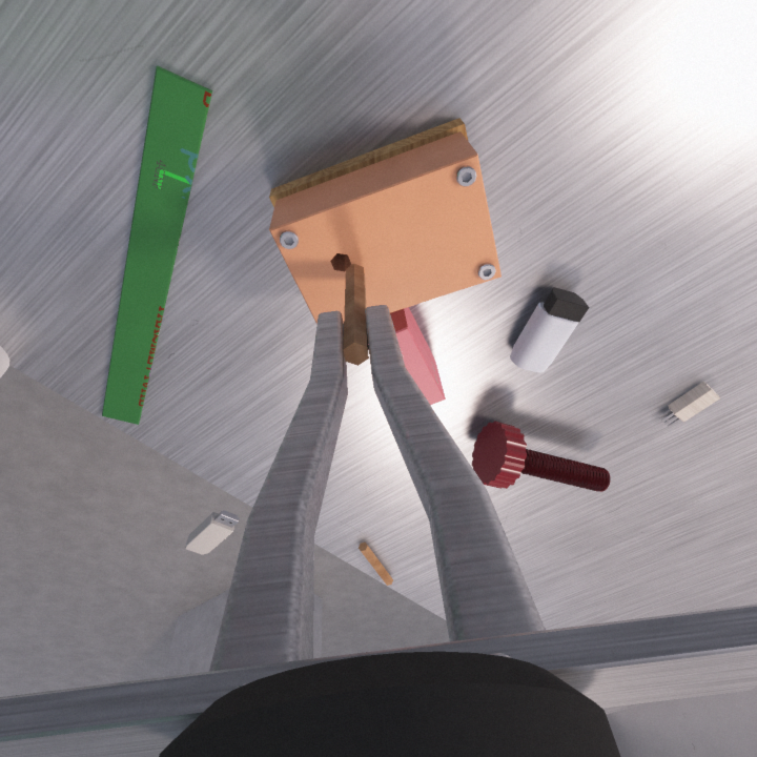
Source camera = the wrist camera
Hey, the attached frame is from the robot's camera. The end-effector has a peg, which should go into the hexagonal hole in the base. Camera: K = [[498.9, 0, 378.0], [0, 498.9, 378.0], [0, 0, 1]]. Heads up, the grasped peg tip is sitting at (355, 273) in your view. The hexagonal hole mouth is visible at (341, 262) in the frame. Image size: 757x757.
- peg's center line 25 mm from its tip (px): (355, 302)
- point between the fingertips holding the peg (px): (354, 321)
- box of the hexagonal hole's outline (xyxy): [330, 253, 351, 271]
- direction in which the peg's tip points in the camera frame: [-0.04, -0.57, 0.82]

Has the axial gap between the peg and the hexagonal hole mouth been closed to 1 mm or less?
no
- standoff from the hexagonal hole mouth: 3.2 mm
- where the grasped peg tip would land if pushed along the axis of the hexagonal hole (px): (355, 269)
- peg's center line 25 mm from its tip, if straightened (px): (358, 307)

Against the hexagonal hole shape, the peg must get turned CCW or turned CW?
CCW

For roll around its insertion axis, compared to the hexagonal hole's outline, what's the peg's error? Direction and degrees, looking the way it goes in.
Clockwise 12°

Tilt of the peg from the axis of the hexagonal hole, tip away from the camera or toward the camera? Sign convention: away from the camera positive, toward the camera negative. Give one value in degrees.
5

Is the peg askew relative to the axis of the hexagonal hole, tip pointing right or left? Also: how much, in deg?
2 degrees right

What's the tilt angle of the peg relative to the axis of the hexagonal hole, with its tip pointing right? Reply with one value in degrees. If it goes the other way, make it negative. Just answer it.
2

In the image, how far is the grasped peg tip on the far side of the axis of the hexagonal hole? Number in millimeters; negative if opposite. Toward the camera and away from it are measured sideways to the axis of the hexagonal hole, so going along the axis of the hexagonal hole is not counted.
3.0

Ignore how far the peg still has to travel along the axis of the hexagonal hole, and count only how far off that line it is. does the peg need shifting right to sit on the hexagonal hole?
no
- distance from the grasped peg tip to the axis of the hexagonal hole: 6.1 mm
